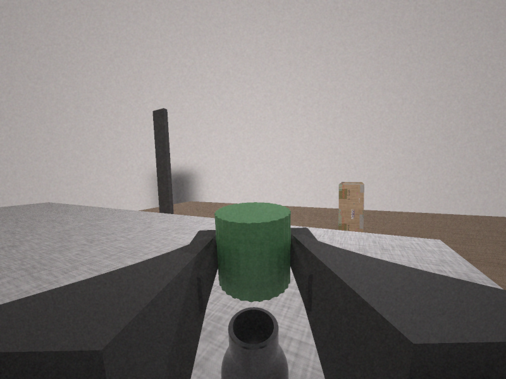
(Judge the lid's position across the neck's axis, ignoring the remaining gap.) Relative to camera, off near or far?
Far

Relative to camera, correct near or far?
Near

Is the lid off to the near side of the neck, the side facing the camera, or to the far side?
far

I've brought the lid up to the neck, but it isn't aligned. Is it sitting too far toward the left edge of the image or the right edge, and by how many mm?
The right edge, 1.1 mm

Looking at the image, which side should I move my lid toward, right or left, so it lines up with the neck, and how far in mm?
Left, 1.1 mm

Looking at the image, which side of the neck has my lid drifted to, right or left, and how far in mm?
Right, 1.1 mm
